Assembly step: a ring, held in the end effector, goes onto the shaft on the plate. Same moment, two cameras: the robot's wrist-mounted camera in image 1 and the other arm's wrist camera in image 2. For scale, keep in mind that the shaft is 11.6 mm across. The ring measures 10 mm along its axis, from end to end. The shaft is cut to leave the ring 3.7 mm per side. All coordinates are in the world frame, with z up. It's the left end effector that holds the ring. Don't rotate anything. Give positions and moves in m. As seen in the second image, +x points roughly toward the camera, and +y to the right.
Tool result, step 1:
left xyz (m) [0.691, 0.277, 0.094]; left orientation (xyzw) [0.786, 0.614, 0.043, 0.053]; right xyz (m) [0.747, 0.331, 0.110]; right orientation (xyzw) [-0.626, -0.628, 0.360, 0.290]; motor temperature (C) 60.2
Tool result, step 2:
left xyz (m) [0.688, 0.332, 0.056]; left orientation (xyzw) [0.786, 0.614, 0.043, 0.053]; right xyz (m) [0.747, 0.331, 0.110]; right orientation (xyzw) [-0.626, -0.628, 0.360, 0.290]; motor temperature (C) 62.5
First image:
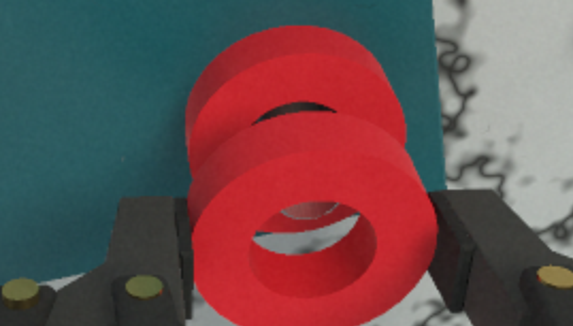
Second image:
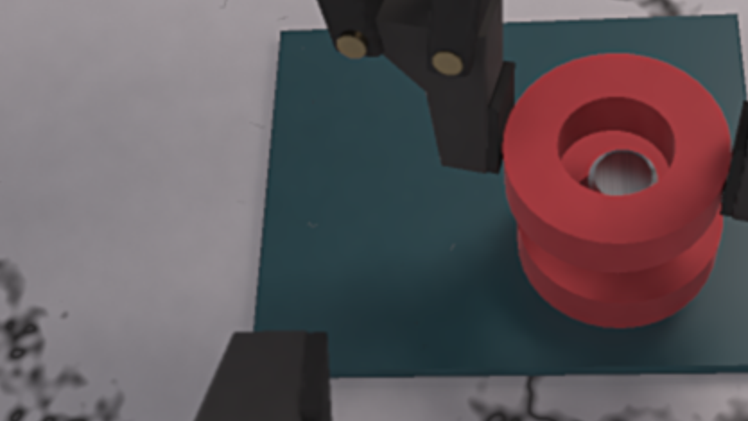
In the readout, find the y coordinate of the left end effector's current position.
0.332 m
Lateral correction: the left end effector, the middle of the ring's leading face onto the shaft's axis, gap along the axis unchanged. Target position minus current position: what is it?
[-0.001, 0.002, 0.000]
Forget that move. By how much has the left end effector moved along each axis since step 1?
[-0.003, 0.055, -0.038]
